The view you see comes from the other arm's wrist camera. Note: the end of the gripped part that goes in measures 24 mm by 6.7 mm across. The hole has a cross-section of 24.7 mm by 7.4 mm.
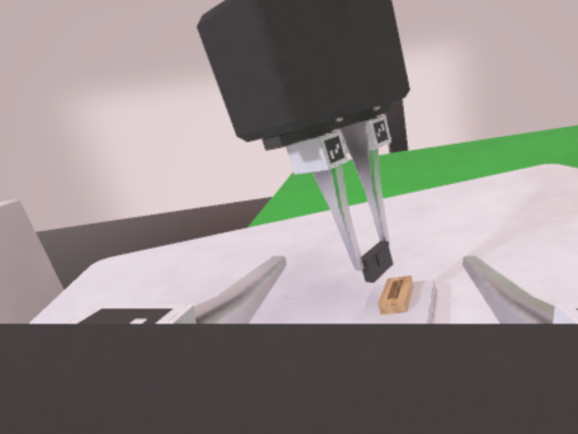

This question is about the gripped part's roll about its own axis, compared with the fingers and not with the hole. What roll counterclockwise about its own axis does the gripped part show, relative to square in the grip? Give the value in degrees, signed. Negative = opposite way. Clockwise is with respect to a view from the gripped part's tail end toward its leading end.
0
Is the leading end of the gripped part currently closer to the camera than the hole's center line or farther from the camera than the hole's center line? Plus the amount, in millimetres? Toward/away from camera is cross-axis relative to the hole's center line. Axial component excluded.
Closer, 2 mm
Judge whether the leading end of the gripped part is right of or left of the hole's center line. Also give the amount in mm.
Left, 7 mm
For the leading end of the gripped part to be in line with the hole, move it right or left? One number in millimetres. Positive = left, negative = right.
-7
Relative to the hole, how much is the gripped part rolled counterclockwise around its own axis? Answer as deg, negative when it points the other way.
-23
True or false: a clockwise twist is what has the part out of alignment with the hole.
True
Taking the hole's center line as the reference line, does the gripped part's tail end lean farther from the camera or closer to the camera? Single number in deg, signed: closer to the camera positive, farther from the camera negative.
+2
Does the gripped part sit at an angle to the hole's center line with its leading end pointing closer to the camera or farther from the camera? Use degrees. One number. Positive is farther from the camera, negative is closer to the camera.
+2
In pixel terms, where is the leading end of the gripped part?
(380, 273)
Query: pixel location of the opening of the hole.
(395, 289)
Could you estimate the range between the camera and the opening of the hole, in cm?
26.1 cm
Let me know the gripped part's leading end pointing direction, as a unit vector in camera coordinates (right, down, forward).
[0.25, 0.89, 0.37]
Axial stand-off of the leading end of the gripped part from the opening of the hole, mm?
15 mm
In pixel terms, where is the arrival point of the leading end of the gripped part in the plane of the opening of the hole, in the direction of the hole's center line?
(385, 292)
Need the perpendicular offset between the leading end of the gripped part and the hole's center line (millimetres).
7 mm
